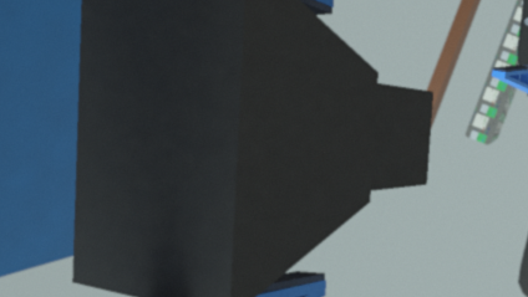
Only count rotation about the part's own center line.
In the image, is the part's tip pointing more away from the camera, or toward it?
away

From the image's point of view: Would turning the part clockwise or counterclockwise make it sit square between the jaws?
counterclockwise

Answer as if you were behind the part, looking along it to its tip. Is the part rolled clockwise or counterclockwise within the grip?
clockwise

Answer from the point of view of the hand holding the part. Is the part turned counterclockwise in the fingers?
no

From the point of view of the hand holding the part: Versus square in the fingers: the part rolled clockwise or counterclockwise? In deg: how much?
5° clockwise
